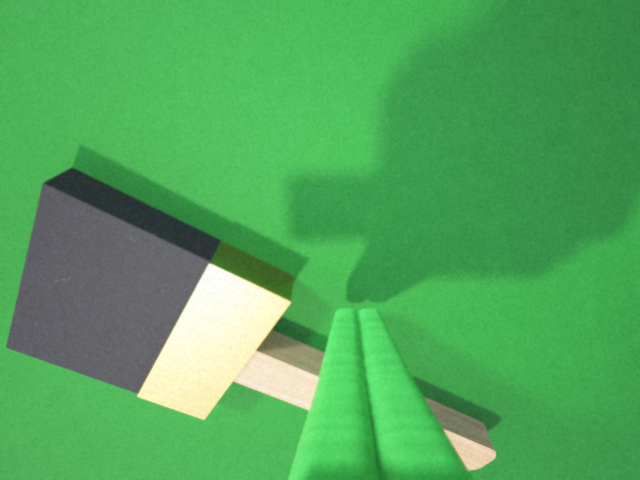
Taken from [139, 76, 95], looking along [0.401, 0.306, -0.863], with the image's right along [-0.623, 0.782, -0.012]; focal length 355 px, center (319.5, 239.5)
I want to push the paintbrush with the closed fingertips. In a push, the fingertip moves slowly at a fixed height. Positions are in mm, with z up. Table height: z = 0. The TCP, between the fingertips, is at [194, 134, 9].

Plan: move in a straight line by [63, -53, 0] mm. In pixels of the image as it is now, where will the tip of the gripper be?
[123, 353]

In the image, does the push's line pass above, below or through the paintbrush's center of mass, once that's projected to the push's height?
Above it

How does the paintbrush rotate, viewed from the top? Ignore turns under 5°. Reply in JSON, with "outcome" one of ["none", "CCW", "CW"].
{"outcome": "CCW"}
